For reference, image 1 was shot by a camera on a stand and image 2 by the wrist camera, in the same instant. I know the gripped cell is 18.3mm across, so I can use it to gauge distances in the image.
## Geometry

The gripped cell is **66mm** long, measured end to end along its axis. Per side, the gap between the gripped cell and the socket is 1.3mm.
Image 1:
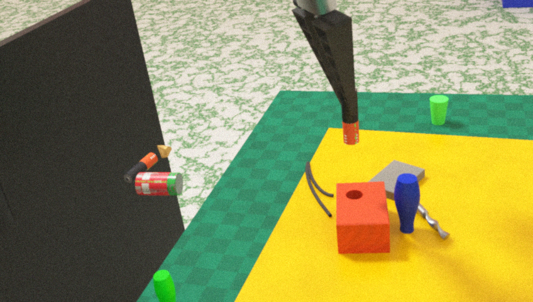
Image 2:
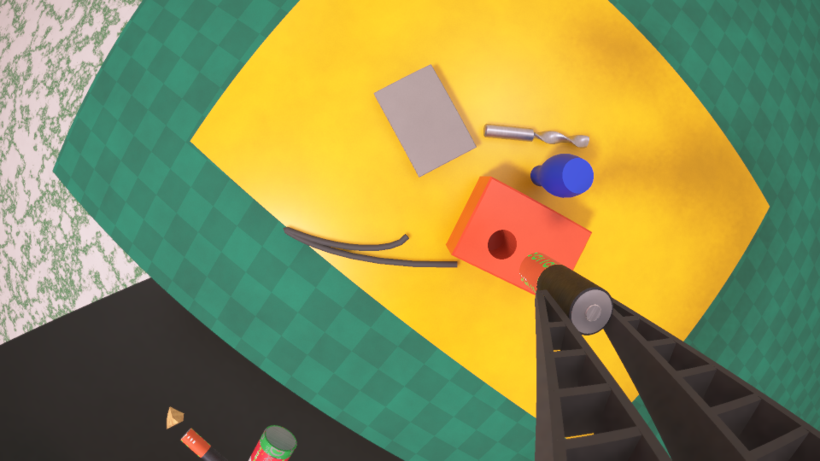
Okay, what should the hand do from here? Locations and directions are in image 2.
It's lined up and straight, so slide it straight in.
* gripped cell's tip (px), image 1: (351, 141)
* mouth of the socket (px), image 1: (354, 194)
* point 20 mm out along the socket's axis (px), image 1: (353, 181)
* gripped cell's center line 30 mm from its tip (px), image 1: (350, 118)
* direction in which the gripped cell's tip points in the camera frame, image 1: [0.12, 0.86, 0.49]
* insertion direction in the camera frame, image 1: [0.11, 0.87, 0.49]
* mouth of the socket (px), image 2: (502, 244)
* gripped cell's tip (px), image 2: (536, 269)
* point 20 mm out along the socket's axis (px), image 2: (509, 249)
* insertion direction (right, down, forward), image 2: [0.00, -0.13, 0.99]
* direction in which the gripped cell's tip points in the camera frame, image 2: [-0.01, -0.14, 0.99]
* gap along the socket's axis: 75 mm
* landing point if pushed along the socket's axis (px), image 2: (502, 245)
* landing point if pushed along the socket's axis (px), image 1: (354, 194)

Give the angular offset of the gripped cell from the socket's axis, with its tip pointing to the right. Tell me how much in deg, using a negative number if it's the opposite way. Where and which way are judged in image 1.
0
